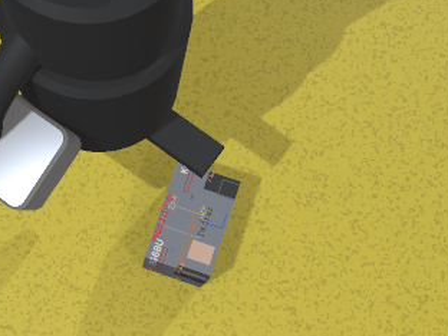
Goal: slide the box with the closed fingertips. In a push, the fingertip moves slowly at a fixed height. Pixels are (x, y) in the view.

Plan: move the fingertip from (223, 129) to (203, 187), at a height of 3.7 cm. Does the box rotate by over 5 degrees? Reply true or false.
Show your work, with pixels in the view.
In the view, it goes mostly down.
The center of mass is at (189, 226). Projected to the push's height, it's at (192, 220).
The push's line passes through the center of mass.
Pushing down, through the center of mass, slides it with almost no turn.
Answer: false
